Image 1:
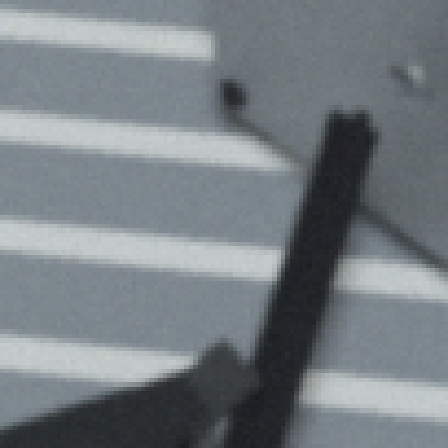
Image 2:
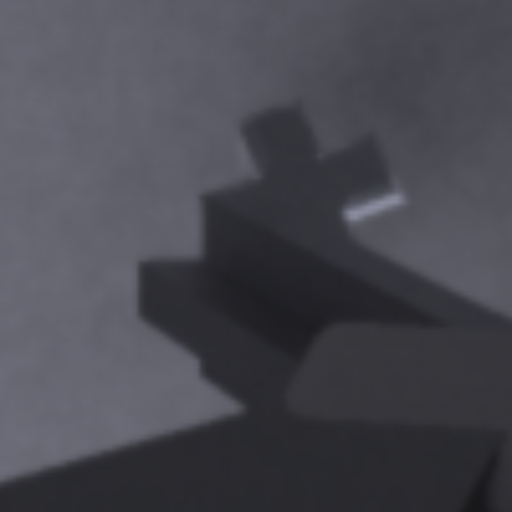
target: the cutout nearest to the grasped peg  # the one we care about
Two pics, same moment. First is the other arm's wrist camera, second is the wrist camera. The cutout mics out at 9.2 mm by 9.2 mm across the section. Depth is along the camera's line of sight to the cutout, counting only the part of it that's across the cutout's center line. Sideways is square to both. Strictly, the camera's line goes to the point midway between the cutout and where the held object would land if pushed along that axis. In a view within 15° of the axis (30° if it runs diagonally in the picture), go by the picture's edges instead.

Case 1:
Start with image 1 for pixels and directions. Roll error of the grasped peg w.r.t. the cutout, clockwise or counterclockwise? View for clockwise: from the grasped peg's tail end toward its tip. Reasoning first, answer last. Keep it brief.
Across its tip, its midline runs from [330, 111] to [377, 135]
Matched to the cutout, that would run from [328, 118] to [379, 129]
So it's rolled about 24° clockwise
Answer: clockwise
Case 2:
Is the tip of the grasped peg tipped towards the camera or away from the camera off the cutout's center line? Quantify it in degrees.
away, 12°
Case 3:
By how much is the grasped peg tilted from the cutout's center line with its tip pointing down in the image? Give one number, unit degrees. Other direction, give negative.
-25
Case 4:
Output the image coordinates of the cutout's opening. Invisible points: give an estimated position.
[409, 85]
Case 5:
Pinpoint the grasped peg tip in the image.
[353, 123]
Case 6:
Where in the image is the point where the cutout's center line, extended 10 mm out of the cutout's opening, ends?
[369, 120]
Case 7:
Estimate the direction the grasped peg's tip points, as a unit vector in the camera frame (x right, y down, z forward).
[0.25, -0.82, 0.51]
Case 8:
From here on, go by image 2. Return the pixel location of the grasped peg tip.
[228, 283]
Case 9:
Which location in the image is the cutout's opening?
[300, 199]
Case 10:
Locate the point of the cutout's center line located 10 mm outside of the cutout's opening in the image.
[264, 261]
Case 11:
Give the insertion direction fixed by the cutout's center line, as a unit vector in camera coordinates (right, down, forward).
[-0.01, -0.21, 0.98]
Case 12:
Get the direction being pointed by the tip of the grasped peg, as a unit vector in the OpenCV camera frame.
[-0.44, -0.06, 0.89]
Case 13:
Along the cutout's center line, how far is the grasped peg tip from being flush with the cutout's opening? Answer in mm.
12.4 mm
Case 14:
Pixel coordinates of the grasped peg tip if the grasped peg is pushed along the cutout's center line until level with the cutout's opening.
[274, 205]
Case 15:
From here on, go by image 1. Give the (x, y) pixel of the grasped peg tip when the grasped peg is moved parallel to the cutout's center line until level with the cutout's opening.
[403, 81]
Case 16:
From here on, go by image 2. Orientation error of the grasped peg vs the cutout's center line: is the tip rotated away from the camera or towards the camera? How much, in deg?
away, 21°
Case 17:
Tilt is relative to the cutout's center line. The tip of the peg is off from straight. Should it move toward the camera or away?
toward
